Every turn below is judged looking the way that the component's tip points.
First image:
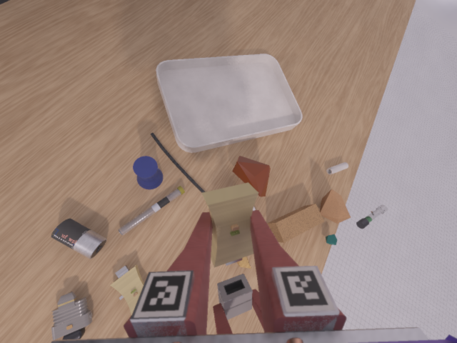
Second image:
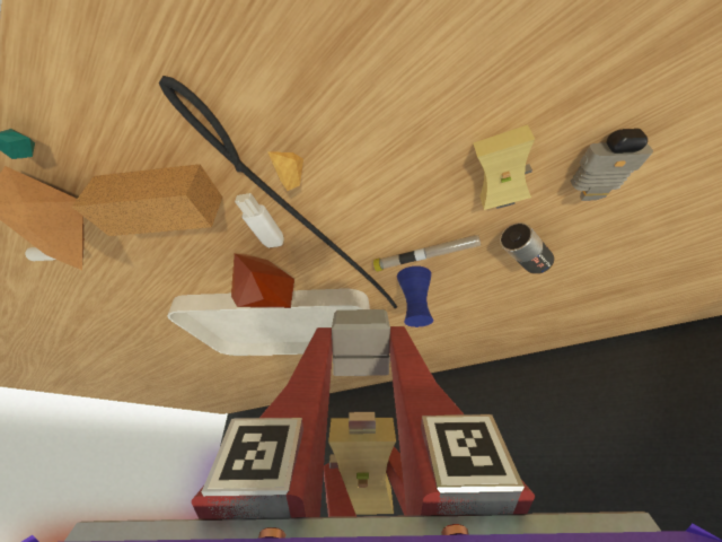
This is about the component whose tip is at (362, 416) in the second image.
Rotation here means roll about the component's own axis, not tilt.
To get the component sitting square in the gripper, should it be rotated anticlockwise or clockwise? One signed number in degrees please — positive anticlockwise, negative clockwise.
-20
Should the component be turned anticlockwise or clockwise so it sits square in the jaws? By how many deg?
clockwise, 20°
